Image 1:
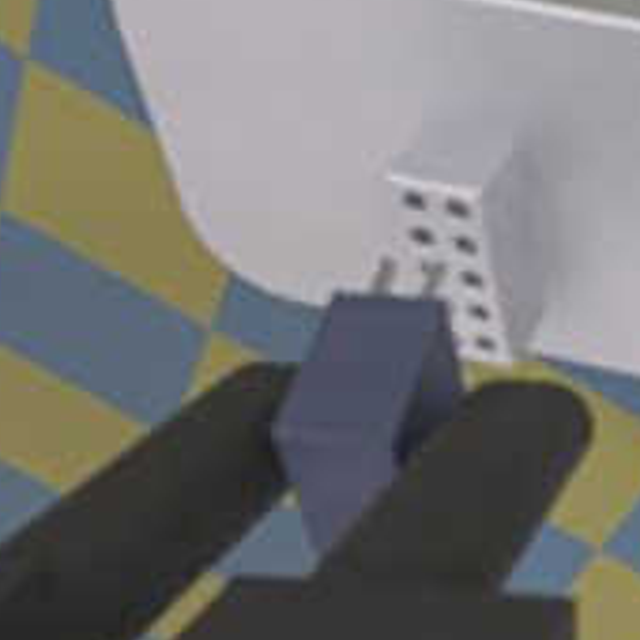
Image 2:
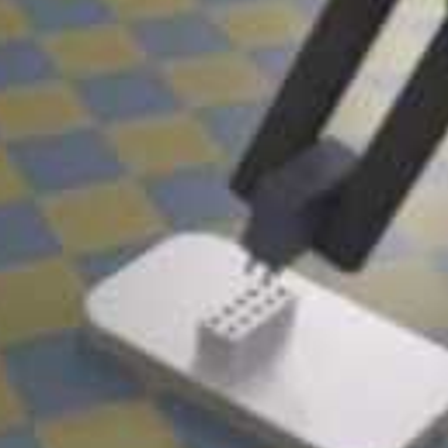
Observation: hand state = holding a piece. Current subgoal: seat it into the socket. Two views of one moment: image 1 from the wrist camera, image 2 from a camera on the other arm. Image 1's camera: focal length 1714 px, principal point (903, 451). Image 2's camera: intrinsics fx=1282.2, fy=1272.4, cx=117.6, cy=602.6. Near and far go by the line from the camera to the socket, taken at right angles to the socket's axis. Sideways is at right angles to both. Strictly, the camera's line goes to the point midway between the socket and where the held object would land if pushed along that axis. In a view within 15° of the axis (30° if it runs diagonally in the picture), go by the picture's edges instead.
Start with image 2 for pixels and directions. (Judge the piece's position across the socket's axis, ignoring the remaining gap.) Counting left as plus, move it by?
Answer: 7 mm

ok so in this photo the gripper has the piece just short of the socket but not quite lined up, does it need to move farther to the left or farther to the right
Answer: farther to the left

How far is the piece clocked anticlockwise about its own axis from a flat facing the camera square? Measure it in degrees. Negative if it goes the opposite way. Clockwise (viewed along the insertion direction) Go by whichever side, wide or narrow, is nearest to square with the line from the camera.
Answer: -24.3

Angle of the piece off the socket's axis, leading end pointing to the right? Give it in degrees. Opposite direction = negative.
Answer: -9.7

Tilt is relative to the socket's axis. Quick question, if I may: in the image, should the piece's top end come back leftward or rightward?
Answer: It should come back 9.7° leftward.

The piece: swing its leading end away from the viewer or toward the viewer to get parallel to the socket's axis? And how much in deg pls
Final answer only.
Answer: 6.4 deg toward

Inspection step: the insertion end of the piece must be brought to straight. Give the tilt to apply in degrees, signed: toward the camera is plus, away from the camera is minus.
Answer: 6.4°
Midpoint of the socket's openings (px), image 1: (450, 277)
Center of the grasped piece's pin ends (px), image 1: (432, 338)
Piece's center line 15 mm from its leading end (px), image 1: (394, 440)
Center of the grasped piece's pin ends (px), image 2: (282, 259)
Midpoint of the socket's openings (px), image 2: (249, 305)
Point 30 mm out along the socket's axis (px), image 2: (261, 199)
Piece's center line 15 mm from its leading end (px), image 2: (299, 211)
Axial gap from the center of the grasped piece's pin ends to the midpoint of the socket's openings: 14 mm
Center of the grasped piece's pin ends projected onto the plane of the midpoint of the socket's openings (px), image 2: (275, 306)
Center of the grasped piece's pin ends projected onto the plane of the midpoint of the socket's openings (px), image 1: (486, 257)

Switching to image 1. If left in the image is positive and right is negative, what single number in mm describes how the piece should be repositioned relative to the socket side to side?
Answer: +2 mm
